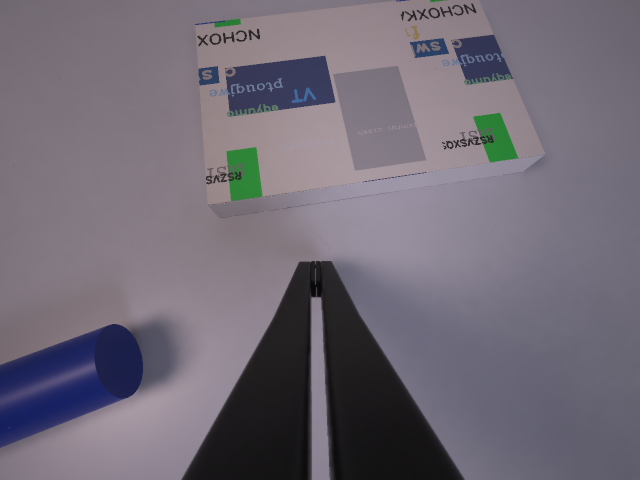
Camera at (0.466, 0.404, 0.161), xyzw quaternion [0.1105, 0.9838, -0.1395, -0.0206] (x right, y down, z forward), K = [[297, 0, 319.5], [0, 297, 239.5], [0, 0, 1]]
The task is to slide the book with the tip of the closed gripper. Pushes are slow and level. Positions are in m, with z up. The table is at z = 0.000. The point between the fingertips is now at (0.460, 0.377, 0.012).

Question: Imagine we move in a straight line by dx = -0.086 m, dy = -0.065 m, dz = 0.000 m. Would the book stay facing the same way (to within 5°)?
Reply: No.

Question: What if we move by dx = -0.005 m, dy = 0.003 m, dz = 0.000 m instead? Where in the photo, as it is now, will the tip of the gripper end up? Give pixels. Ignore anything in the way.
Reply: (326, 272)
